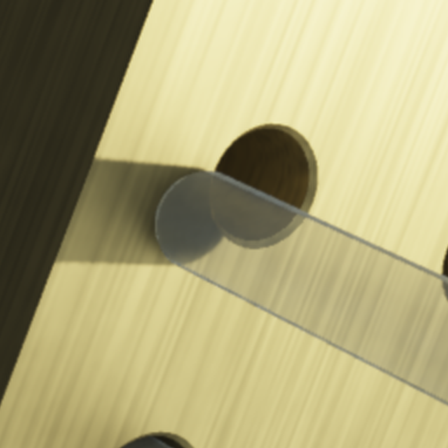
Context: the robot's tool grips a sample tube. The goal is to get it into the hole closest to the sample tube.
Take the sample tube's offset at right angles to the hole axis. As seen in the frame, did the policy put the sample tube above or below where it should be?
Below
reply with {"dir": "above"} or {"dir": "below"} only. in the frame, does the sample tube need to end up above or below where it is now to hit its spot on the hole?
{"dir": "above"}
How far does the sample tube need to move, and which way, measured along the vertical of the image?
5.3 mm toward the top
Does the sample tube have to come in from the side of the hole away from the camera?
No
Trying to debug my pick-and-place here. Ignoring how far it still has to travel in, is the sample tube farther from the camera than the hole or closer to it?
Closer
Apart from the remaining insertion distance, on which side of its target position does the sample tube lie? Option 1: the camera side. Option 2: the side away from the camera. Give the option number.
1
